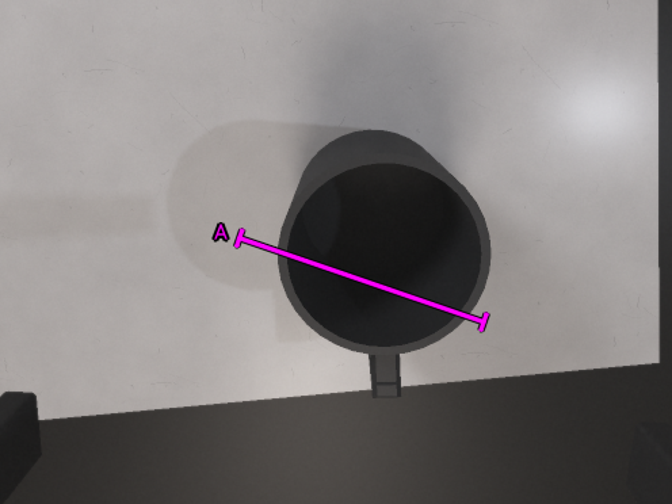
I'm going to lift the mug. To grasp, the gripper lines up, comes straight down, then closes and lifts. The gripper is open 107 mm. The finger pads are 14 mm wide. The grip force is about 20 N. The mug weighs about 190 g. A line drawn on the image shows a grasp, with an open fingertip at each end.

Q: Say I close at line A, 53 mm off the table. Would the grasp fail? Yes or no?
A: No
